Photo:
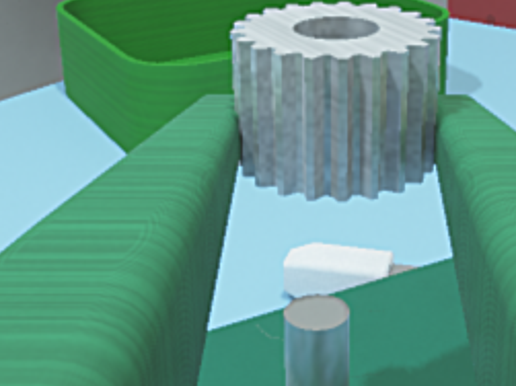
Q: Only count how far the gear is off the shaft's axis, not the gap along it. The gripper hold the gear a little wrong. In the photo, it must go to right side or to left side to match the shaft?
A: Left side
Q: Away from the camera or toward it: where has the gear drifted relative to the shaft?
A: Toward it
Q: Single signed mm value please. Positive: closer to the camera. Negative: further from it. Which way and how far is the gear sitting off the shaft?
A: 3.6
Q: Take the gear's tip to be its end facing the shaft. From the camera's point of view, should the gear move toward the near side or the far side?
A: Toward the far side.
